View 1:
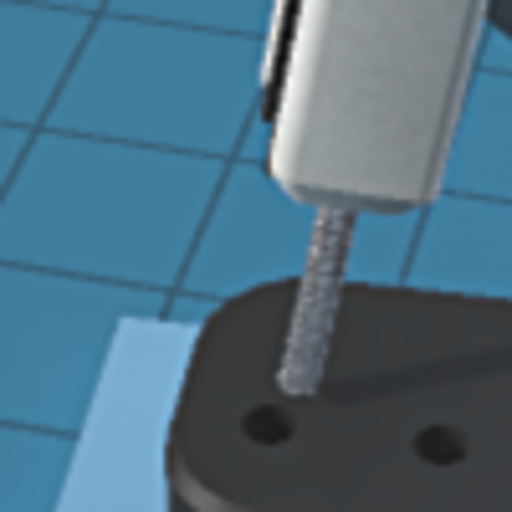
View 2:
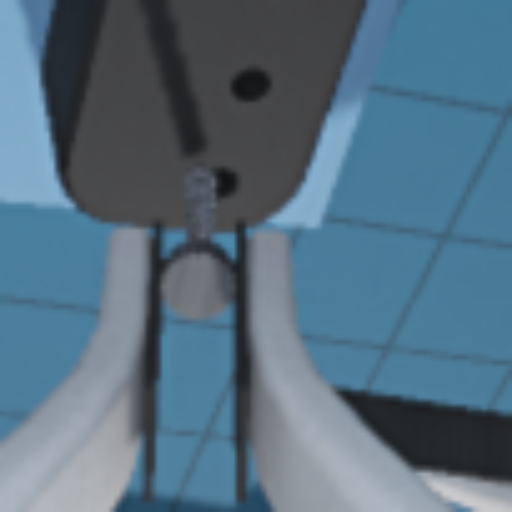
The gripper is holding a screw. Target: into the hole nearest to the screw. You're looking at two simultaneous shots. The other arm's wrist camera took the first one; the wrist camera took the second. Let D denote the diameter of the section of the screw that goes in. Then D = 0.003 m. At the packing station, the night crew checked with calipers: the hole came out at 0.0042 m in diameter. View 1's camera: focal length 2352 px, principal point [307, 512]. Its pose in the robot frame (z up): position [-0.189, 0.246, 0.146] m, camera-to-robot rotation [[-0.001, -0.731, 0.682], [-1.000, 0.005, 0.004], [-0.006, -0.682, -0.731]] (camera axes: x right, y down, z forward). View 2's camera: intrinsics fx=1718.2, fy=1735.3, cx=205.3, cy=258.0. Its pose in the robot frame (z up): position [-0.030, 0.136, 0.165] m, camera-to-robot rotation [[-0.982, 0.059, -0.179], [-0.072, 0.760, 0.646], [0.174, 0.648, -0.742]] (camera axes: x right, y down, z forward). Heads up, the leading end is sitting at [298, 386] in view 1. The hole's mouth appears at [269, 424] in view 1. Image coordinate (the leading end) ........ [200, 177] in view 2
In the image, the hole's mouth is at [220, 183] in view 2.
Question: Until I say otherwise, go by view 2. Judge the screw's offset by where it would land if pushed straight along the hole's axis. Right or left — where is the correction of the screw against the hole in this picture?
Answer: Right

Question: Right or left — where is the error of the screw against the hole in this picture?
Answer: Left

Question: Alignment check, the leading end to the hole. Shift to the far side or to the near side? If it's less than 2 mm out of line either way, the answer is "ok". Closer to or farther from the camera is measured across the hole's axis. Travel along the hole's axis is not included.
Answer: far side

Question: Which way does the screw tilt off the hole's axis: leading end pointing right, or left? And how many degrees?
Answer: right, 7°

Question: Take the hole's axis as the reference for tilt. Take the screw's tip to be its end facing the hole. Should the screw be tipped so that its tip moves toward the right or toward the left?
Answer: Its tip should move toward the left.

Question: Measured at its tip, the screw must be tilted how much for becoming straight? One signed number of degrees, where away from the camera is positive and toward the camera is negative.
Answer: -14°

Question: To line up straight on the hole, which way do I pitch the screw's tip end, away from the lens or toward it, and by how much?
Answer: Toward the lens, 14°
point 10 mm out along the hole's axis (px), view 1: [267, 324]
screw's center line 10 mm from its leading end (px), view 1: [324, 271]
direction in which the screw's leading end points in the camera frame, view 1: [-0.19, 0.80, 0.57]
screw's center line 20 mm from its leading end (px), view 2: [198, 271]
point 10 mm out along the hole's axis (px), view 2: [237, 244]
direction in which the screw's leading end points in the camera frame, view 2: [0.01, -0.48, 0.88]
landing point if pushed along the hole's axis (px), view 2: [198, 169]
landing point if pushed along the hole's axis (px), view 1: [298, 400]
